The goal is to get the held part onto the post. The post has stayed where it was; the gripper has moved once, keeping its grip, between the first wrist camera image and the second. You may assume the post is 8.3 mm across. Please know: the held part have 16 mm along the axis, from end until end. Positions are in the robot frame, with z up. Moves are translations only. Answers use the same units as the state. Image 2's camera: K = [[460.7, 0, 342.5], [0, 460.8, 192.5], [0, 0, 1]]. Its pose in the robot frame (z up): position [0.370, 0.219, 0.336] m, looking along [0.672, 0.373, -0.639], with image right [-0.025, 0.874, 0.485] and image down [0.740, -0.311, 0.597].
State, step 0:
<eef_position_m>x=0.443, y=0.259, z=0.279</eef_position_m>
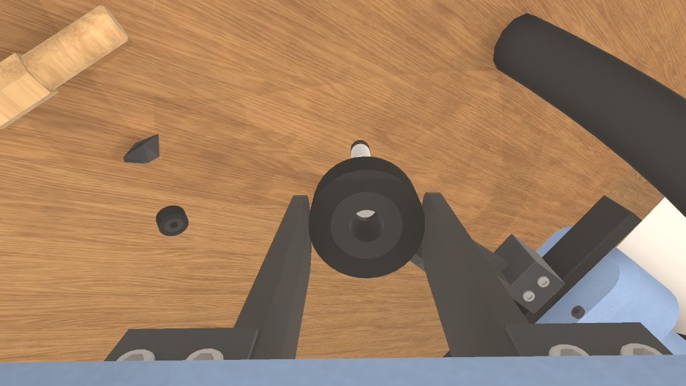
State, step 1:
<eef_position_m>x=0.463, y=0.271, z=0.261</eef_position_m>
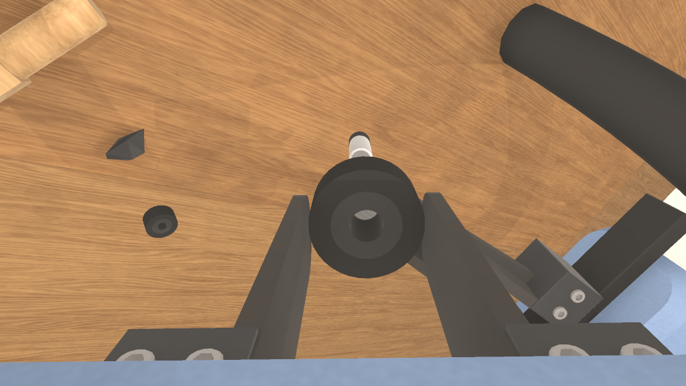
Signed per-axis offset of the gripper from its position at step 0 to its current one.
x=0.020, y=0.012, z=-0.018
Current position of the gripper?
x=0.463, y=0.271, z=0.261
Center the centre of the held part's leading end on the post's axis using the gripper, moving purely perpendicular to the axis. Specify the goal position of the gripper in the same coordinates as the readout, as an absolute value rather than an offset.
x=0.463, y=0.271, z=0.261
